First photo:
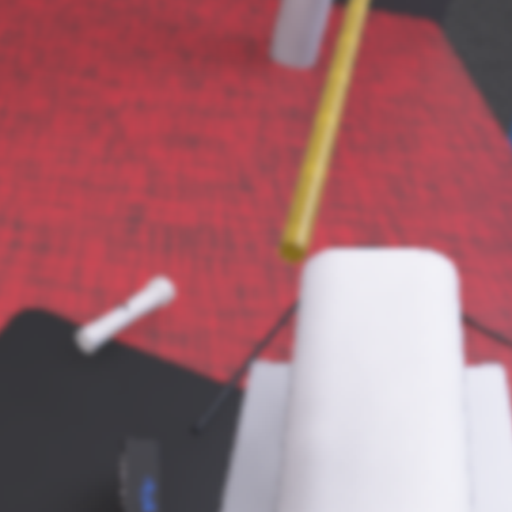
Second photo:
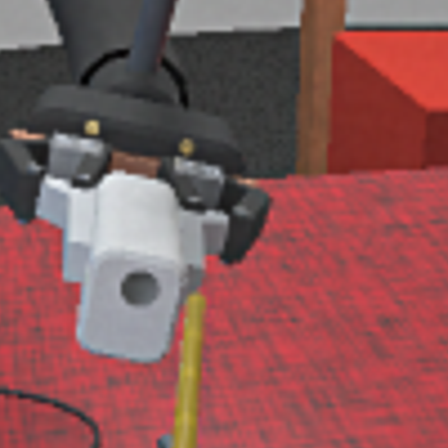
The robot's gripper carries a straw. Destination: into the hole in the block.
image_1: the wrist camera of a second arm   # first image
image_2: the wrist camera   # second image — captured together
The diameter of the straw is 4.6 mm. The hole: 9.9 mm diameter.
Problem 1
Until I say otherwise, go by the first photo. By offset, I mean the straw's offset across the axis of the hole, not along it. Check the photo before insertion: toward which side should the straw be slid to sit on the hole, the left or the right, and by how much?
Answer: The right, 13 mm
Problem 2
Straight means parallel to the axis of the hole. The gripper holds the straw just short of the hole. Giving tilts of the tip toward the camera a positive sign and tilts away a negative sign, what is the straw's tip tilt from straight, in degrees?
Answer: +3°
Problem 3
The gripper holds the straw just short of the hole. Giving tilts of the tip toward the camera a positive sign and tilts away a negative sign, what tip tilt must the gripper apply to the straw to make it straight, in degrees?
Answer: -3°
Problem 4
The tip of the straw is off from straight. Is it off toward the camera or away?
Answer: toward
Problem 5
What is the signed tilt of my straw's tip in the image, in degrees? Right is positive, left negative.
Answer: -5°
